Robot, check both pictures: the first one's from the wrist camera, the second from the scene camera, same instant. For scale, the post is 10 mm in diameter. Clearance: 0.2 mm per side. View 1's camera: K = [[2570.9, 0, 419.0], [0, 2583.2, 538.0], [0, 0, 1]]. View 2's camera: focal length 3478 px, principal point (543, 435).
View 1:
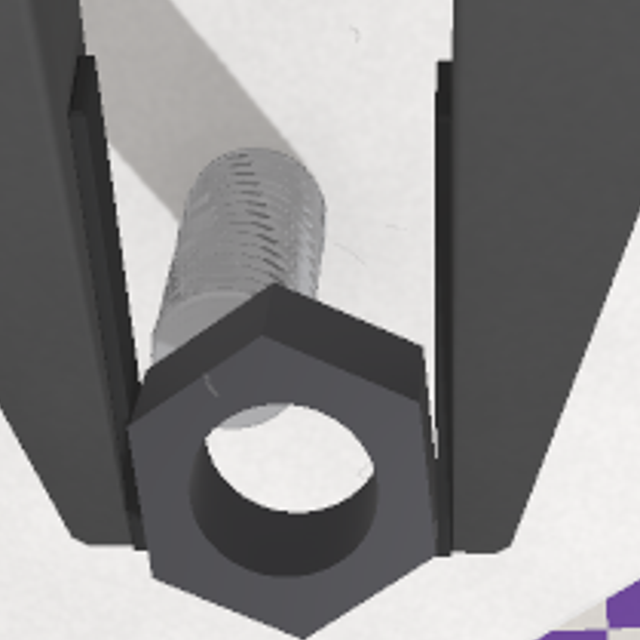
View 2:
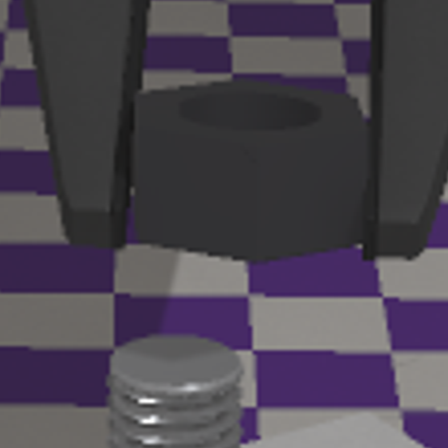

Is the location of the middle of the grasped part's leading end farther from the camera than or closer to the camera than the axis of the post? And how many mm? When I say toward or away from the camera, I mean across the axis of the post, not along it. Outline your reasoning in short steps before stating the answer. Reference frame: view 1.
View 1: leading end at (294, 430), post at (227, 362)
View 2: leading end at (246, 226), post at (175, 360)
Let g be the gap along the axis, d the offset away from view 1's camera, and s the offset to the right in view 1
s ≈ 4.6 mm
In view 1 it looks 3.1 mm out along the axis: 0.47 g + 0.88 d - 0.03 s = 3.1
In view 2 it looks 9.7 mm out along the axis: 0.91 g - 0.4 d - 0.09 s = 9.7
Solving: g = 10.3 mm, d = -1.8 mm
Answer: Closer, 1.8 mm

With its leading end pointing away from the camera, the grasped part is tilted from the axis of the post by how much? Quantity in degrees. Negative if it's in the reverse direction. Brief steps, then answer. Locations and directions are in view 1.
Leading end at (294, 430)
10 mm back along its center line: (281, 503)
If it were straight, that would be at (282, 518)
The difference has a component of 13.8 px closer to the camera
At about 15.79 px/mm, that's 13.8 / 15.79 = 0.9 mm
Its back end leans asin(0.9 / 10) = 5° that way, so its leading end points farther from the camera
Answer: 5

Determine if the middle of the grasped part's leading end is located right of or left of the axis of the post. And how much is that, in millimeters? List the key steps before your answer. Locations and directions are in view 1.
Leading end at (294, 430), post at (227, 362)
Gap along the axis ≈ 10.3 mm
Pushed straight on, it lands at (305, 349)
Its miss has a component of 74.8 px right
Scale that way ≈ 16.27 px/mm
Offset = 74.8 / 16.27 = 4.6 mm
Answer: Right, 4.6 mm
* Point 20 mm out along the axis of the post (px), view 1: (195, 529)
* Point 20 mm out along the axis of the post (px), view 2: (180, 99)
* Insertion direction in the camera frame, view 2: [-0.06, 0.90, 0.42]
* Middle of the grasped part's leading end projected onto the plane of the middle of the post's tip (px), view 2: (243, 357)
